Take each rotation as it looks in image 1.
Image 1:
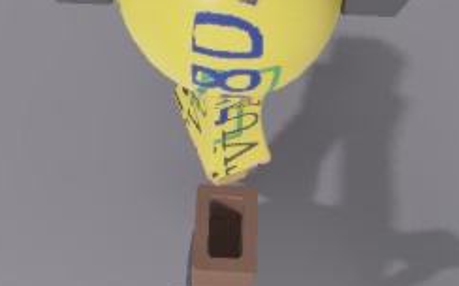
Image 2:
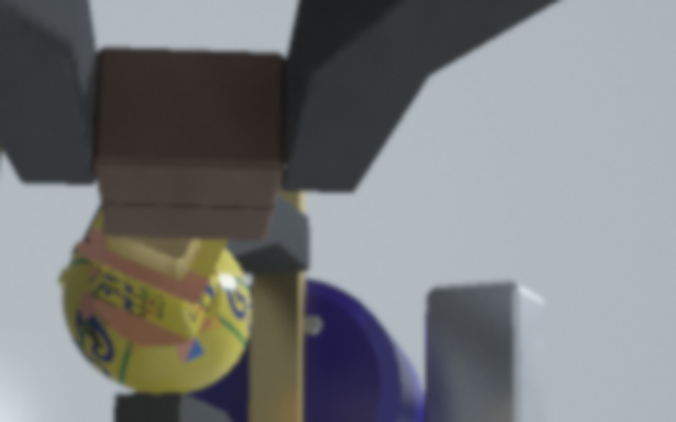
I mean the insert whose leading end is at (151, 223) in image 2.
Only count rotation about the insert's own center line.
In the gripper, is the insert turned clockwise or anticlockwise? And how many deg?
anticlockwise, 23 degrees
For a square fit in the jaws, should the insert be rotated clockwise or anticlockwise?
clockwise
